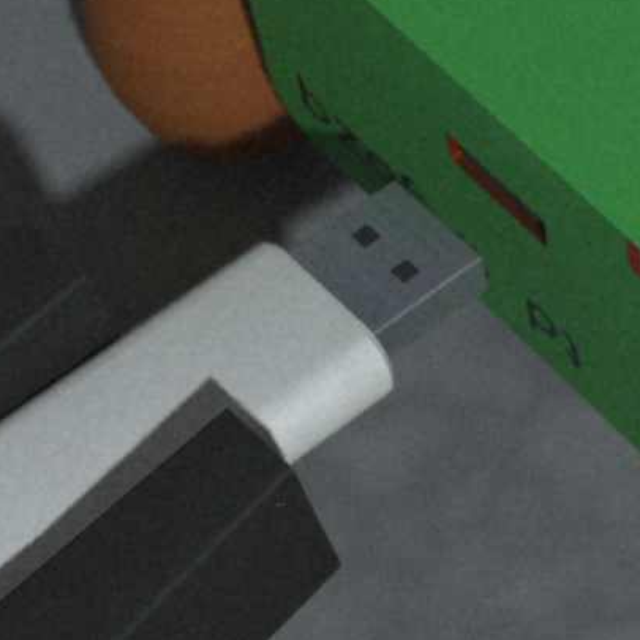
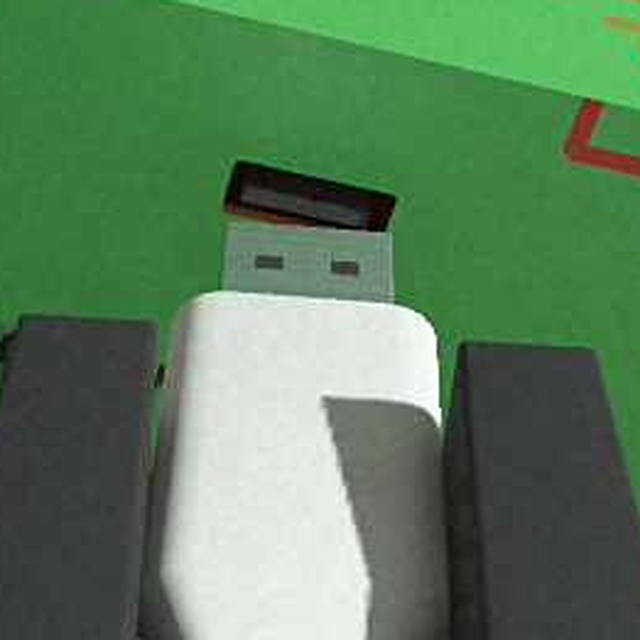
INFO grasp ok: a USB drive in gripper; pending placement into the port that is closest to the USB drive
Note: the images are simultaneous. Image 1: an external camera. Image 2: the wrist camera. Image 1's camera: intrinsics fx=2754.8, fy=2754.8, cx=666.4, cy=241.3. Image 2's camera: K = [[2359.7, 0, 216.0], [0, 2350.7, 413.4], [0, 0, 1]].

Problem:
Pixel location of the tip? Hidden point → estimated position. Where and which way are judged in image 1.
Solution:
[441, 233]

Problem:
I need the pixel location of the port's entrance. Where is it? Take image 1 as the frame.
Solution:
[496, 189]

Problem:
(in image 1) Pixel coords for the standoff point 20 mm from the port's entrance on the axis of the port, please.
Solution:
[320, 339]

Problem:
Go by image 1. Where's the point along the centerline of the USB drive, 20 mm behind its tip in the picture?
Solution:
[253, 366]

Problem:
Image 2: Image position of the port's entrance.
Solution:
[308, 203]

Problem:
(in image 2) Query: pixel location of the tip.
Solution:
[306, 252]

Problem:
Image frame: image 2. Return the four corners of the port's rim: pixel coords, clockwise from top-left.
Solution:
[235, 158], [398, 195], [379, 247], [219, 211]

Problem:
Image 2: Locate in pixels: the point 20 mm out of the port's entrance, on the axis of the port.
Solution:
[308, 374]

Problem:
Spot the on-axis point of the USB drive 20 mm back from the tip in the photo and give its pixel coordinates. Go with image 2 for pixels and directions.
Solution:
[300, 405]

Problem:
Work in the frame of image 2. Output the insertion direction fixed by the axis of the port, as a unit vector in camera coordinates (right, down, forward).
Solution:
[0.03, -0.65, 0.76]

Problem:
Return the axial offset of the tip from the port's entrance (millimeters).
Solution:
6.2 mm

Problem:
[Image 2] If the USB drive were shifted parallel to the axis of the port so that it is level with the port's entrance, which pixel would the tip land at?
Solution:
[306, 203]

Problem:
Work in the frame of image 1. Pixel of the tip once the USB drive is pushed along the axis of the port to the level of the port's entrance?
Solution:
[494, 188]

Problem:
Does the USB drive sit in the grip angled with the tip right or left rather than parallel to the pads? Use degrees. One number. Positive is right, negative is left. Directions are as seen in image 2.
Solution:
1

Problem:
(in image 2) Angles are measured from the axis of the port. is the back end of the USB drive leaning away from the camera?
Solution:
no

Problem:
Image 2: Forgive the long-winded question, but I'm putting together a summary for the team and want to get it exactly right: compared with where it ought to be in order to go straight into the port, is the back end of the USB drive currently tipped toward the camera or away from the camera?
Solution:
Toward

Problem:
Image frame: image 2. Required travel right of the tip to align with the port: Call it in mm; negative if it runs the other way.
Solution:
0.2

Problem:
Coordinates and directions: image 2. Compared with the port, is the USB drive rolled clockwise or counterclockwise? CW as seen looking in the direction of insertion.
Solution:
Counterclockwise

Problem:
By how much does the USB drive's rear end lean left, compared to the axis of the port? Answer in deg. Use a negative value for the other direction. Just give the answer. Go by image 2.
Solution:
1
